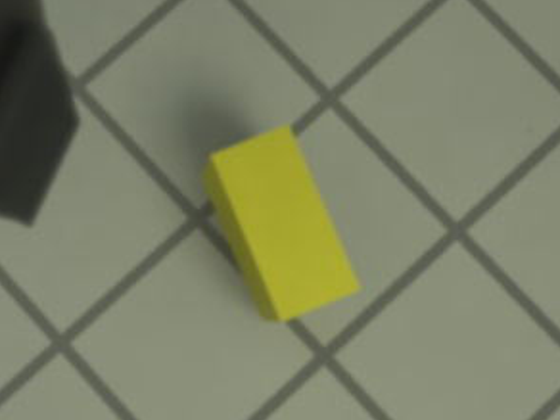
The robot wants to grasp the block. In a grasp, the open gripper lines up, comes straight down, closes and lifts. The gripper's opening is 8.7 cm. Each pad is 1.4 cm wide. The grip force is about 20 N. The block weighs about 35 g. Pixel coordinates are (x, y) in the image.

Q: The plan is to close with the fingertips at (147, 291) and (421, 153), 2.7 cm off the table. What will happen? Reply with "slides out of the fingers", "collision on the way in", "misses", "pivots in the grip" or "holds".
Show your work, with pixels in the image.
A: Way in: clear.
The fingers overlap it by 0.6 cm from their tips.
Width at the pads: 2.3 cm
Once gripped, the pads press on it head-on.
Weight: about 35 g
Center of mass: (274, 228), 0.0 cm horizontally from the middle of where it's gripped
The pads can hold that.
Answer: holds
